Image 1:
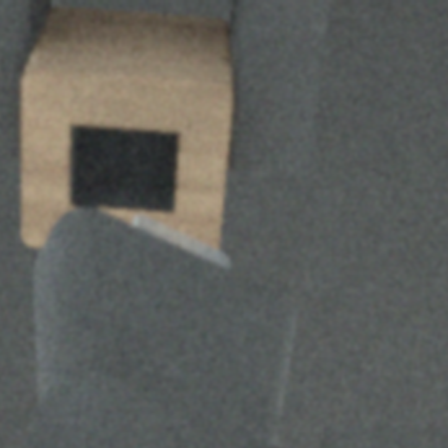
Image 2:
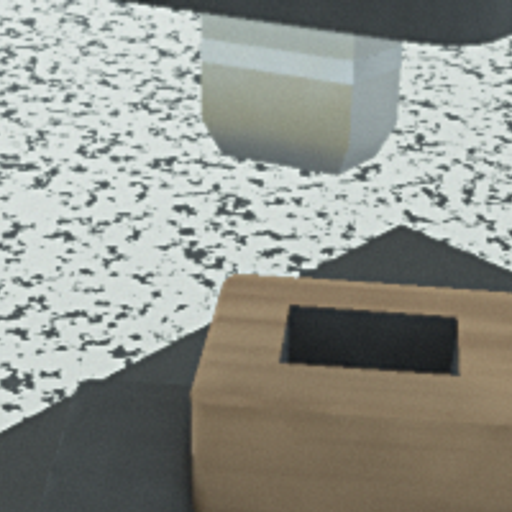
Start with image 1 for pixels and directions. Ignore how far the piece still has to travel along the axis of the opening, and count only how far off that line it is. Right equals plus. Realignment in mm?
-4.9 mm

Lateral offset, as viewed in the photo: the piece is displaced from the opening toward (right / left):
Right

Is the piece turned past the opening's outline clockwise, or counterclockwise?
clockwise

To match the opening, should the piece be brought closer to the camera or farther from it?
Closer

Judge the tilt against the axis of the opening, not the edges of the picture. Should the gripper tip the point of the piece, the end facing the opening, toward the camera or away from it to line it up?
Away from it

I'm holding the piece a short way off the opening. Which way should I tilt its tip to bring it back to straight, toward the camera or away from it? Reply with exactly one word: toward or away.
away

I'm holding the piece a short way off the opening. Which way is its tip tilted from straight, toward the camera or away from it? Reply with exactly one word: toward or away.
toward
